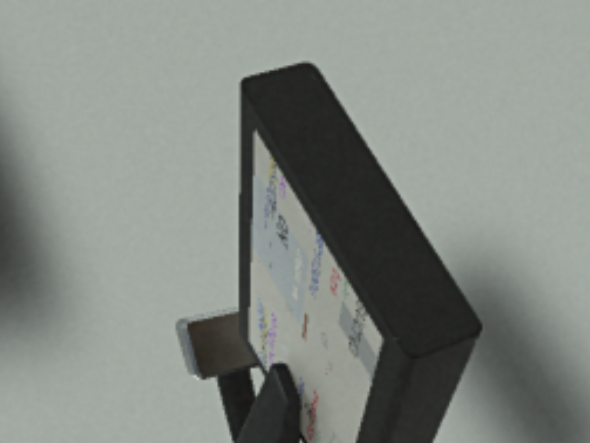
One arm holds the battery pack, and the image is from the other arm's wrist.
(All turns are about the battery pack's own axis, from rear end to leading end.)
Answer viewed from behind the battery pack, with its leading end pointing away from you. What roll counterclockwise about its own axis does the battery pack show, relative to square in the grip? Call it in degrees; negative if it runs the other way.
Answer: -8
